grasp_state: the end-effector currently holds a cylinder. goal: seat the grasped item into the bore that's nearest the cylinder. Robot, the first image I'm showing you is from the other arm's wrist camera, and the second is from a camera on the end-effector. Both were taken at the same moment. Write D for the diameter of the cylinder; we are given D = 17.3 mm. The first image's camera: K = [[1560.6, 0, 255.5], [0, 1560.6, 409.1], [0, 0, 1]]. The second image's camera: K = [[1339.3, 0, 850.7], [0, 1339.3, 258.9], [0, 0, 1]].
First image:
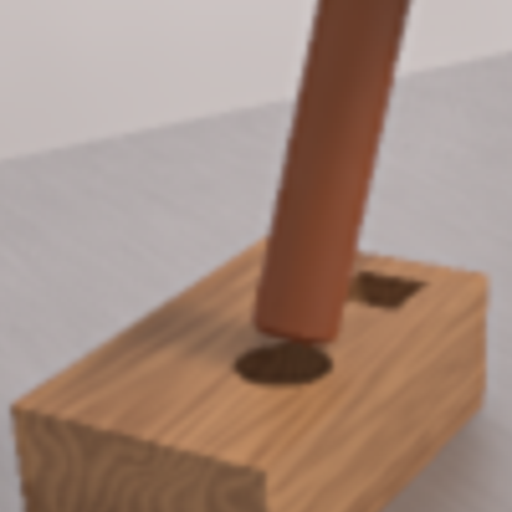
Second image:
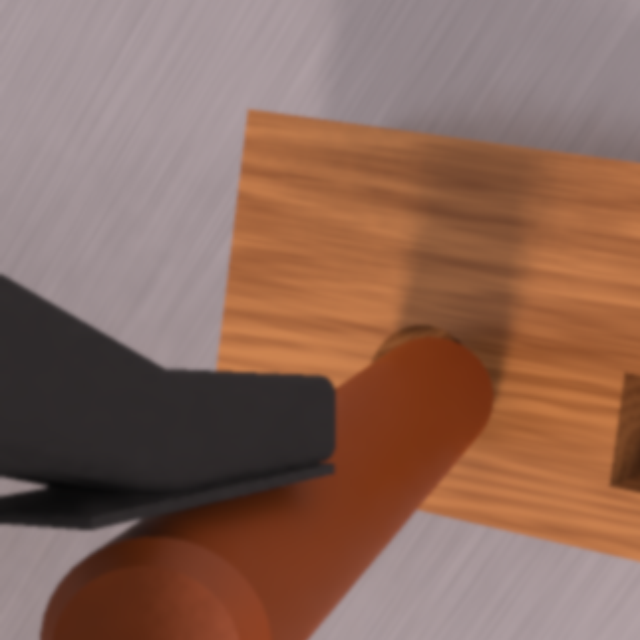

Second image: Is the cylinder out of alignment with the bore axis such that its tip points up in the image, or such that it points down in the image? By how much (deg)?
9.9° up
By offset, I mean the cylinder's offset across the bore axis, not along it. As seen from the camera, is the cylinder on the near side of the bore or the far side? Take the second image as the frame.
near
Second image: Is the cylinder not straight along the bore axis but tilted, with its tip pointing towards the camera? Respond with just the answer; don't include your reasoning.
no
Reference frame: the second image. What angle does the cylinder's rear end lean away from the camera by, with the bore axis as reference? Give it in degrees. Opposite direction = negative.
-19.5
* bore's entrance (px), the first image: (283, 365)
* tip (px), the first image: (292, 337)
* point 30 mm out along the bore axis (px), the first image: (278, 218)
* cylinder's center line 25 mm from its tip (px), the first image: (319, 210)
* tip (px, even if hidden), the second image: (434, 394)
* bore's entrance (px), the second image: (422, 390)
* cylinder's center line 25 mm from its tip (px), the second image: (387, 437)
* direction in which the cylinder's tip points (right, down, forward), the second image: [-0.07, -0.12, 0.99]
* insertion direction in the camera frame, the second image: [0.29, 0.00, 0.96]
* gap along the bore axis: 3.8 mm
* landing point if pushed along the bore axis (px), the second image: (449, 391)
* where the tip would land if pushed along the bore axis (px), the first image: (292, 354)
